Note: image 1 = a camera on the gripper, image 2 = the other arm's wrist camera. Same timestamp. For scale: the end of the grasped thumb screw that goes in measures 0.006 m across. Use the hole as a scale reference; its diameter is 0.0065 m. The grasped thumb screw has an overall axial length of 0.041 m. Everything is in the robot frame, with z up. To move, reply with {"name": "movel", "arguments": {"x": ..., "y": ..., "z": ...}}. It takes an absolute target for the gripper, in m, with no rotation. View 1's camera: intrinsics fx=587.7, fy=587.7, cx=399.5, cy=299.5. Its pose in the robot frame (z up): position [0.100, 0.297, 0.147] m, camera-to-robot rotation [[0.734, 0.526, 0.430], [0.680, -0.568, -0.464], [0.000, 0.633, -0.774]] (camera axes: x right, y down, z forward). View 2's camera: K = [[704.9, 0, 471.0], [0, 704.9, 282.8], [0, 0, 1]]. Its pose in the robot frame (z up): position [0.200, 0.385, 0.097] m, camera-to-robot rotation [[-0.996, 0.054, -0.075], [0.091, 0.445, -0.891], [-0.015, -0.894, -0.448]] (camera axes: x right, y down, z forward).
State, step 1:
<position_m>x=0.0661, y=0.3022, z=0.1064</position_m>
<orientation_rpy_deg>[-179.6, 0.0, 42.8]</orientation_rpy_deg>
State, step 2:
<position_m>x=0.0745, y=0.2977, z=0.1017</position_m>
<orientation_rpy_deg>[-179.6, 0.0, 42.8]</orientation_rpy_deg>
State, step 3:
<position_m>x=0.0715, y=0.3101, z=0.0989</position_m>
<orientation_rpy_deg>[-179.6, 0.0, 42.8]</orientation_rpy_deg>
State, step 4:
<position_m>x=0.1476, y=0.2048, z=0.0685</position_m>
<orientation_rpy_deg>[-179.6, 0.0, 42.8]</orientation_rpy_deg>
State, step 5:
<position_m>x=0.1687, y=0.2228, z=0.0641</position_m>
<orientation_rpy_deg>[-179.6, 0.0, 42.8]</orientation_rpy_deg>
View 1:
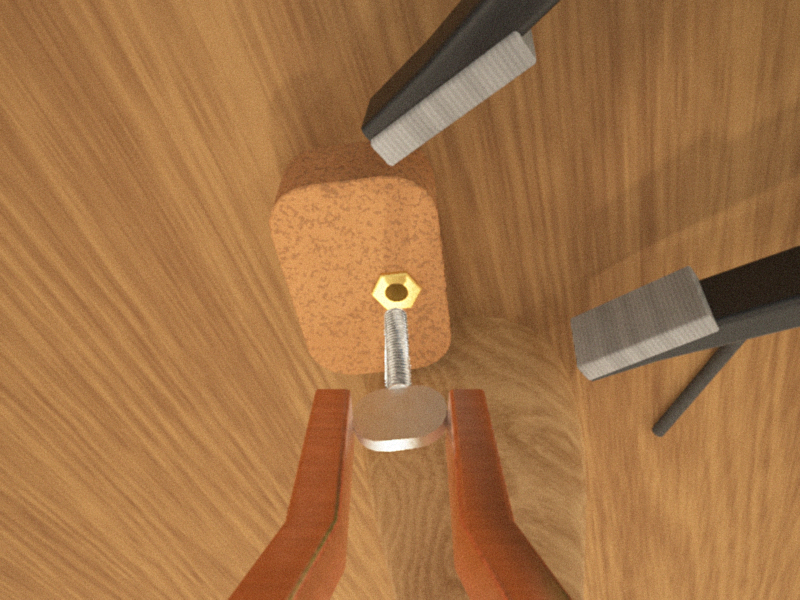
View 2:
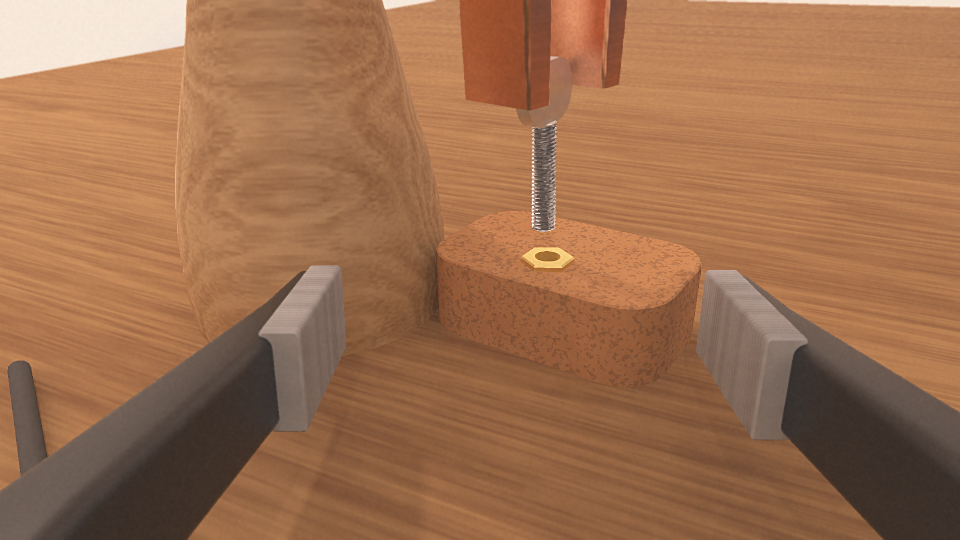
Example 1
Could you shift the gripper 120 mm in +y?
{"name": "movel", "arguments": {"x": 0.1687, "y": 0.3428, "z": 0.0641}}

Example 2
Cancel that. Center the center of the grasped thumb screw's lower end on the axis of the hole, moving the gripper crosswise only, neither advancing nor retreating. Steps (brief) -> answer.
Now at x=0.1687, y=0.2228, z=0.0641
Move by x=-0.0010, y=0.0014, z=0.0000
x: 0.1687 - 0.0010 = 0.1677
y: 0.2228 + 0.0014 = 0.2242
z: 0.0641 + 0.0000 = 0.0641
Answer: {"name": "movel", "arguments": {"x": 0.1677, "y": 0.2242, "z": 0.0641}}
